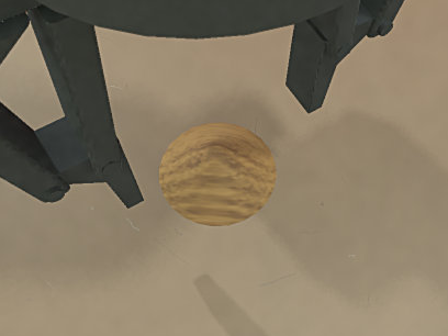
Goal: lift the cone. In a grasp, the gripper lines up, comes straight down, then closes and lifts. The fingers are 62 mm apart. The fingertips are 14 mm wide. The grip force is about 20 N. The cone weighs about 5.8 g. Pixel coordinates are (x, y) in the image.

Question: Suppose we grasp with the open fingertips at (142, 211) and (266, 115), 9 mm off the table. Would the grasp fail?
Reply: Yes.
